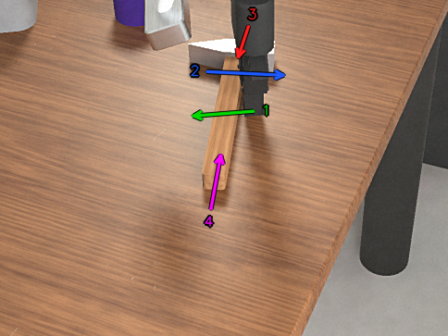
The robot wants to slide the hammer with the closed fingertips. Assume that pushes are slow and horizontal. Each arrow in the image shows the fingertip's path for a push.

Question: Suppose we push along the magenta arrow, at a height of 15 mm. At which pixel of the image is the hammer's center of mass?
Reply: [238, 61]

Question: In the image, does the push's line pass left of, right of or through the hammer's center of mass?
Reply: Through it

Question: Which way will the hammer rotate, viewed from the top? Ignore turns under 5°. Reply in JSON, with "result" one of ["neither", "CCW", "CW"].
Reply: {"result": "neither"}
